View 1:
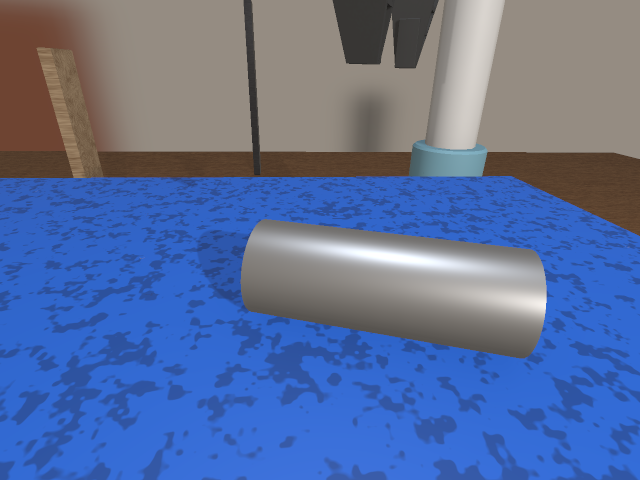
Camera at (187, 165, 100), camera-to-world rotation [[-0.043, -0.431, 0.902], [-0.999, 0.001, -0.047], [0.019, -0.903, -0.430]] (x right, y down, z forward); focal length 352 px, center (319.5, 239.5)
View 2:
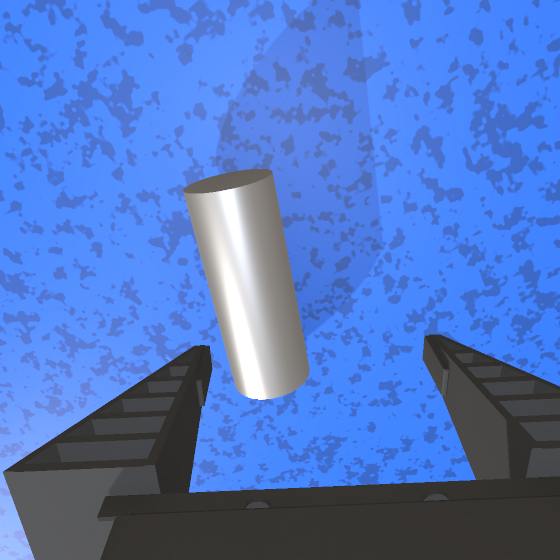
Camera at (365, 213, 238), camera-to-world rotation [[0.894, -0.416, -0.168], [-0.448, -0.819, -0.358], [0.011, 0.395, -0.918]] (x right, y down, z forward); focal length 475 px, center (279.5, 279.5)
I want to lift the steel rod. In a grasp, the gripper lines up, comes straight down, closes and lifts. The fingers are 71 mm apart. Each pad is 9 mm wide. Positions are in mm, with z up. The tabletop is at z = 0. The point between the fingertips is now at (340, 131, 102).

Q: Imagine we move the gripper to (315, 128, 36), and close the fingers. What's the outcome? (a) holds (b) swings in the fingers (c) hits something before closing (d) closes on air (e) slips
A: e

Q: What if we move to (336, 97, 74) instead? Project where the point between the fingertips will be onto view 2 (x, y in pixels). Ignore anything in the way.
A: (337, 382)

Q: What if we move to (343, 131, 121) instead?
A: (334, 381)

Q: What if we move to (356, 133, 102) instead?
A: (359, 329)

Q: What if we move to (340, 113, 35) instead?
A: (320, 305)

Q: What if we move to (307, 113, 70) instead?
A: (259, 373)

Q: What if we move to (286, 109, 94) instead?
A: (212, 438)

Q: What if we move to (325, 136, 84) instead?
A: (271, 331)

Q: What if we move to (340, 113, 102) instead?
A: (338, 390)
